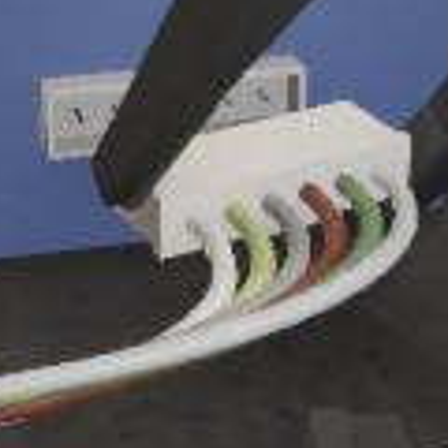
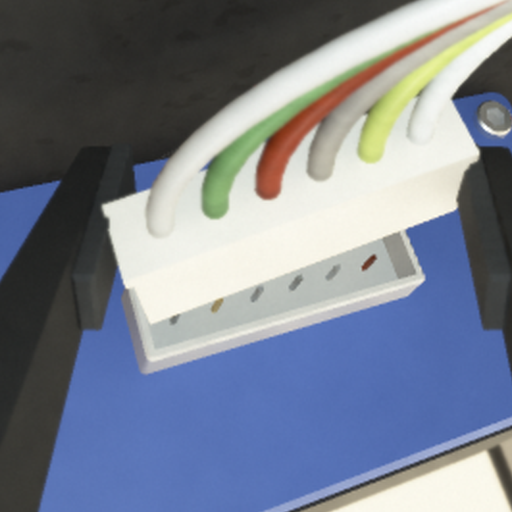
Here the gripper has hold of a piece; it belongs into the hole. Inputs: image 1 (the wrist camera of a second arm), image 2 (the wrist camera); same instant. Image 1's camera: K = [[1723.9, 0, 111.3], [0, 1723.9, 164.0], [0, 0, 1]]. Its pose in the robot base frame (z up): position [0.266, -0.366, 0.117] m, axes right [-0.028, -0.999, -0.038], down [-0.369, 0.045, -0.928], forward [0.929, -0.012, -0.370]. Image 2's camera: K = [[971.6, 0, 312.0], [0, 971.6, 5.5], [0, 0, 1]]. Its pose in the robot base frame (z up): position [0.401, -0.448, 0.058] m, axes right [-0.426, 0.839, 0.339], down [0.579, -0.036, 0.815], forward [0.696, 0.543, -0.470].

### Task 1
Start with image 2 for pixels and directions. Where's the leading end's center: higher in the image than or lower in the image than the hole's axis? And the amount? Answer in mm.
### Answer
1.5 mm lower
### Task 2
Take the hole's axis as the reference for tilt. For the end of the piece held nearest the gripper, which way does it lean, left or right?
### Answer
left
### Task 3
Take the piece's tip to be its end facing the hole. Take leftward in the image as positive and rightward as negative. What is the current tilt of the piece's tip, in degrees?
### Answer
-16°
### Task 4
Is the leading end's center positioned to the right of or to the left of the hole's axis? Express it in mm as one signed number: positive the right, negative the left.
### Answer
-3.5
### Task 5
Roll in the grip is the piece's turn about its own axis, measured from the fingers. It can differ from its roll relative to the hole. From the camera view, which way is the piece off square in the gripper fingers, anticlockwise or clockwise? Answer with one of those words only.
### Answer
anticlockwise
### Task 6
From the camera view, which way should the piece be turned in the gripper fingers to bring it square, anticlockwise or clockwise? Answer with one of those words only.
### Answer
clockwise
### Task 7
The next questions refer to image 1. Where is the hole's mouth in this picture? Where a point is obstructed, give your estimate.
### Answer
[177, 113]
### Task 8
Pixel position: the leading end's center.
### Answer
[232, 152]
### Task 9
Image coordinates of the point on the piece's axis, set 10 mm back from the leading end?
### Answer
[268, 180]
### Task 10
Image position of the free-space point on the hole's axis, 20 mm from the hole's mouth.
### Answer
[208, 159]
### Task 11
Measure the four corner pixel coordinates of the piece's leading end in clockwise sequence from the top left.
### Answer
[112, 155], [345, 99], [343, 150], [113, 208]
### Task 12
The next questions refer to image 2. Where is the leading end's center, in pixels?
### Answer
[296, 234]
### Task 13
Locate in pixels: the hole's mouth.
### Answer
[283, 278]
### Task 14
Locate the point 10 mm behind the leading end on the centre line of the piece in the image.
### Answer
[294, 200]
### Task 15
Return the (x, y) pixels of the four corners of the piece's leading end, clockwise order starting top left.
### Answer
[131, 258], [426, 152], [455, 210], [150, 325]
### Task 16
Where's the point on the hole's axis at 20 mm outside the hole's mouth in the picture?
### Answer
[325, 222]
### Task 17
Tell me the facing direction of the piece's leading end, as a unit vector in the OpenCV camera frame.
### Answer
[0.00, 0.58, 0.81]
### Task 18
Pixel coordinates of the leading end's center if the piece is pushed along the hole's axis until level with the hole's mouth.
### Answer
[258, 287]
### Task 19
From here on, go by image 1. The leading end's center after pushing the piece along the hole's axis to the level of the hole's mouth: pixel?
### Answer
[201, 110]
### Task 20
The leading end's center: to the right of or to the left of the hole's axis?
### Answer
right
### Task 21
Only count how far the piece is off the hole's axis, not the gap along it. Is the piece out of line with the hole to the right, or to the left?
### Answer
right
